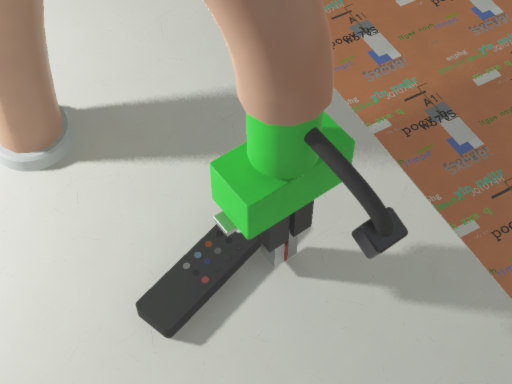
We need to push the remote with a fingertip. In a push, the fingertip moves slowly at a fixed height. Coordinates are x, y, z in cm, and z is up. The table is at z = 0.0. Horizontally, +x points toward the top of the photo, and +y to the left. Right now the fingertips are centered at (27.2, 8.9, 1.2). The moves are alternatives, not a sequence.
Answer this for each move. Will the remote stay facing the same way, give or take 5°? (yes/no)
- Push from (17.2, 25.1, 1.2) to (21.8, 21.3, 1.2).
yes
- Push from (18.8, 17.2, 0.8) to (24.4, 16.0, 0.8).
no
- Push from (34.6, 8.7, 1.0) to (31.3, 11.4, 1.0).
yes
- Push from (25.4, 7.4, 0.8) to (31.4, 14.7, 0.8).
no
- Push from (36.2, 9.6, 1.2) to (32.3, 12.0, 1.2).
yes
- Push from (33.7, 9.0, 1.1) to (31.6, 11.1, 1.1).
yes
